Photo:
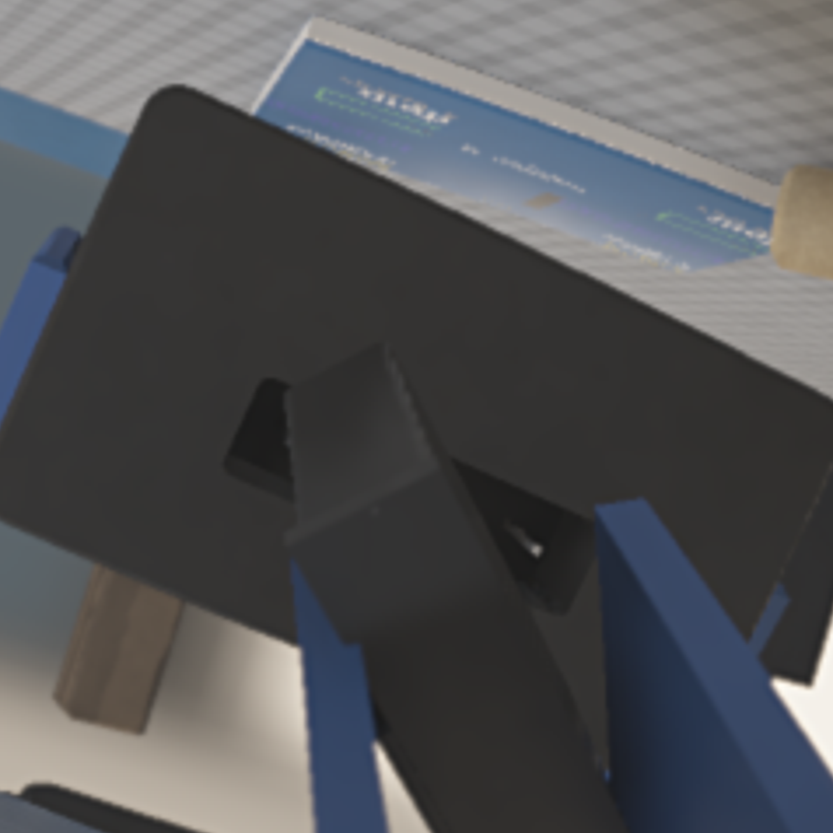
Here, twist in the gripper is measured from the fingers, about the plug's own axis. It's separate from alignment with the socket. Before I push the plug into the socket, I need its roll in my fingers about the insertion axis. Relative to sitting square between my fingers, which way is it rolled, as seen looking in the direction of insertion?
Counterclockwise
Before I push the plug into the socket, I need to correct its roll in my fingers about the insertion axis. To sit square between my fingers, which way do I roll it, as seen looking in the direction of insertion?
Clockwise
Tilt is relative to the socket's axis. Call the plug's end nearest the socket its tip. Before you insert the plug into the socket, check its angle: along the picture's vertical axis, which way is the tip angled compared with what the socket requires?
Up
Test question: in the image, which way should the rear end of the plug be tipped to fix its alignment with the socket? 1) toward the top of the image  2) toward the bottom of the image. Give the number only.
1
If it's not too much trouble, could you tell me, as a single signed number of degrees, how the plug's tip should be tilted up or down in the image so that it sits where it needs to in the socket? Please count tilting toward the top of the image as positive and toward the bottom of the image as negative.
-8.8°
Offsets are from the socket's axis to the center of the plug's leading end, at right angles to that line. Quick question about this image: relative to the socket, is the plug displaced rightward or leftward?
It's displaced leftward.
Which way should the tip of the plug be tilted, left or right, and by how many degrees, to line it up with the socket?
Left, 4.0 degrees
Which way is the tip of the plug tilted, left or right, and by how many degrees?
Right, 4.0 degrees
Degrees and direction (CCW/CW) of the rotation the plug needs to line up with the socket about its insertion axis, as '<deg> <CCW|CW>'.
36.3 CCW
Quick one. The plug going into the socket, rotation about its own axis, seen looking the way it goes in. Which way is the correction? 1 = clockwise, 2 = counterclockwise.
2
